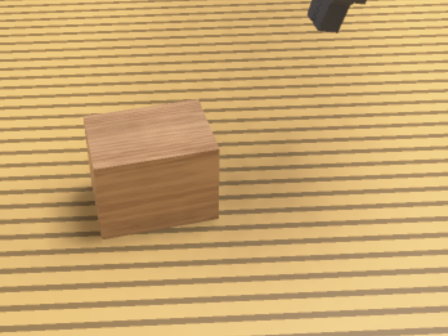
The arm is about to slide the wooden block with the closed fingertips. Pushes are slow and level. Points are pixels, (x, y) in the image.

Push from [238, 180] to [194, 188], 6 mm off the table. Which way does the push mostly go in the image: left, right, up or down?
left

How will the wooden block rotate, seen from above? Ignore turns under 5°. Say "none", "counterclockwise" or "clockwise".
none
